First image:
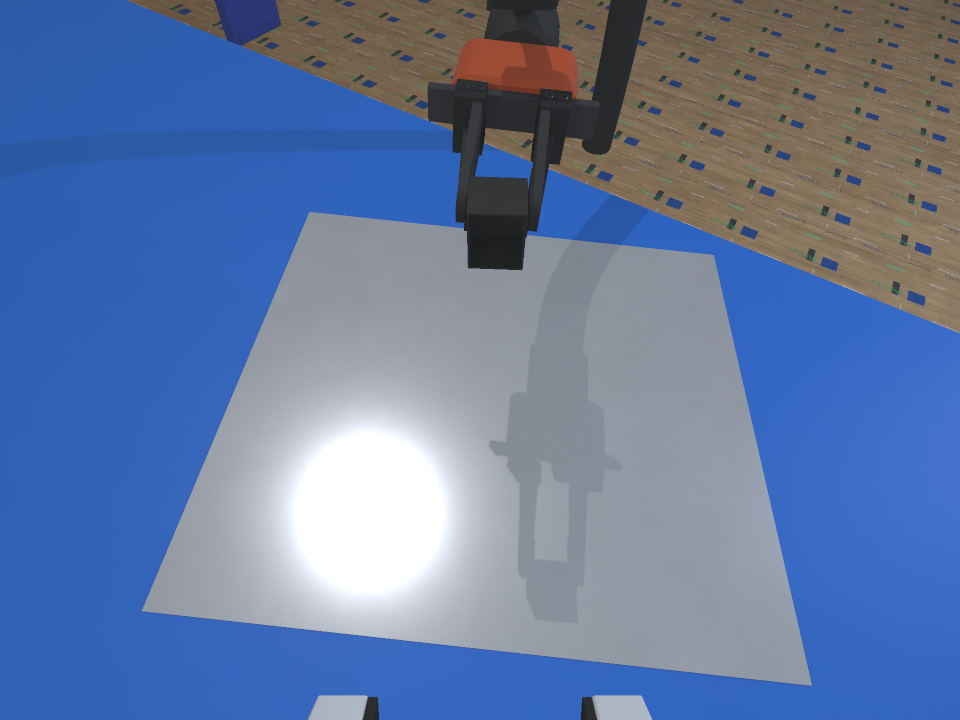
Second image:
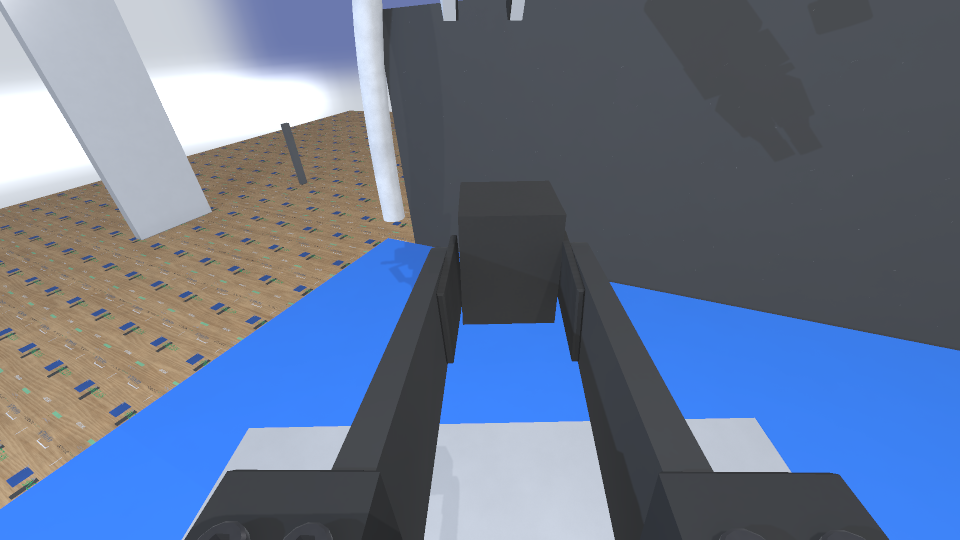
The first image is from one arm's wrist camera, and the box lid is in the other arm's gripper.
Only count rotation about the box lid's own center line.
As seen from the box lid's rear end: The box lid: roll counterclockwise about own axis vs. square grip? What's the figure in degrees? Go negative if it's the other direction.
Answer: -3.1
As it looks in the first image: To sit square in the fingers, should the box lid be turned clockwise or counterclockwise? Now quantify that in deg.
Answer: clockwise, 3.1°
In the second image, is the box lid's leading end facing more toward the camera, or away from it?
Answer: away
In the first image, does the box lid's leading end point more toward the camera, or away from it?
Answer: toward
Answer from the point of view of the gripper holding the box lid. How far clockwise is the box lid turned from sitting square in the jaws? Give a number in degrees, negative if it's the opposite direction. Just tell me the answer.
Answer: 3.1
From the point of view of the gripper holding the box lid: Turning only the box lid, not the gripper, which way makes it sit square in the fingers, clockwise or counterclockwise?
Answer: counterclockwise
